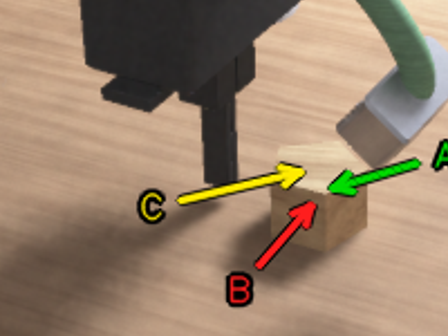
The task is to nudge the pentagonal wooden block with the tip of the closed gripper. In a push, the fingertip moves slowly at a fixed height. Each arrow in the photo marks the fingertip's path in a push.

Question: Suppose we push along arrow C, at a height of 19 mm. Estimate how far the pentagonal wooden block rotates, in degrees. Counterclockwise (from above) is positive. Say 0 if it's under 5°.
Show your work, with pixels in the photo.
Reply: The push goes from [180, 200] to [299, 172].
In the photo, it goes mostly right.
The center of mass is at [316, 194]. Projected to the push's height, it's at [316, 186].
The push's line passes above the center of mass.
Pushing right, above the center of mass, turns it clockwise.
Answer: -31
